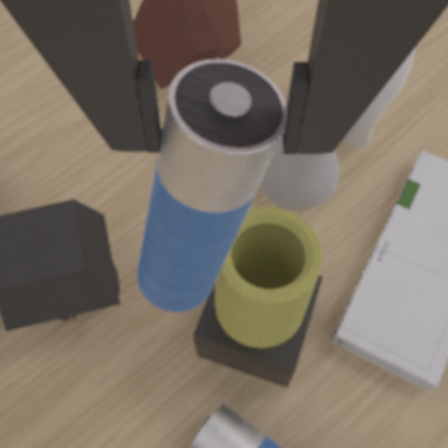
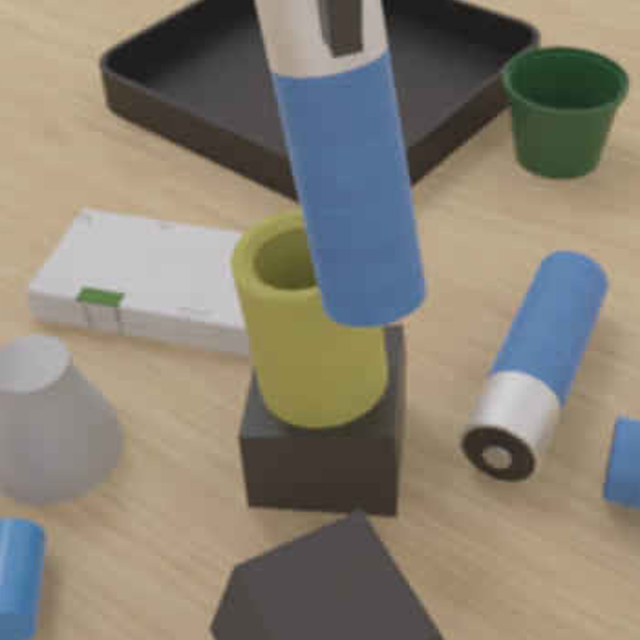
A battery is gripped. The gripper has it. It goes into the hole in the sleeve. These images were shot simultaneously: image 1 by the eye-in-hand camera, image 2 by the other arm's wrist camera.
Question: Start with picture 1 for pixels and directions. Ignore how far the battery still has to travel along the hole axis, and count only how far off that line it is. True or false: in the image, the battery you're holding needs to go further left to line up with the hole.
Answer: False
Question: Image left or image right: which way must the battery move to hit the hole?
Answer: Image right
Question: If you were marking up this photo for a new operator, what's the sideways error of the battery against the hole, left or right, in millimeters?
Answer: Left, 26.2 mm
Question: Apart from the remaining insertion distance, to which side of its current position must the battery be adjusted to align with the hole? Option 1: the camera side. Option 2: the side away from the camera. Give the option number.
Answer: 2
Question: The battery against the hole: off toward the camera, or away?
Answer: toward the camera
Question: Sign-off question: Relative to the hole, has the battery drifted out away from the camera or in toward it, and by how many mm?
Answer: In toward the camera, 11.1 mm
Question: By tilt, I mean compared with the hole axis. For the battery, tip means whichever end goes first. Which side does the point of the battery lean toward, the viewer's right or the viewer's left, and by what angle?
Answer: The viewer's left, 11°
